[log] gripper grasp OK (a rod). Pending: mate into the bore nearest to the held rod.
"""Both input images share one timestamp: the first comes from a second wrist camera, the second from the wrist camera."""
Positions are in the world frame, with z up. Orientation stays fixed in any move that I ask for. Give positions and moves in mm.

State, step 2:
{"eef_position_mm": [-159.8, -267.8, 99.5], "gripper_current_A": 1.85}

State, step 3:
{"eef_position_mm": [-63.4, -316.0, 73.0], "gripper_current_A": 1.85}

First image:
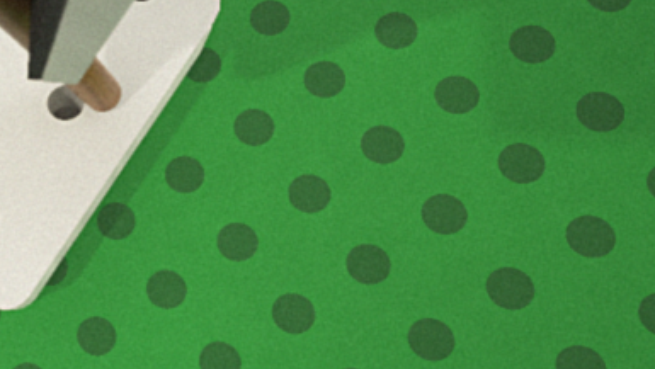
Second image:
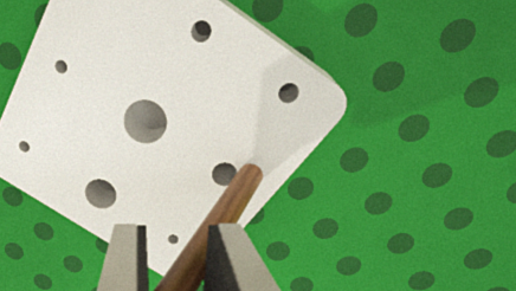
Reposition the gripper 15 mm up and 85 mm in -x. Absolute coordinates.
[-148.4, -316.0, 88.0]

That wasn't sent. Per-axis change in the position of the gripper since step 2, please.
[96.4, -48.2, -26.5]
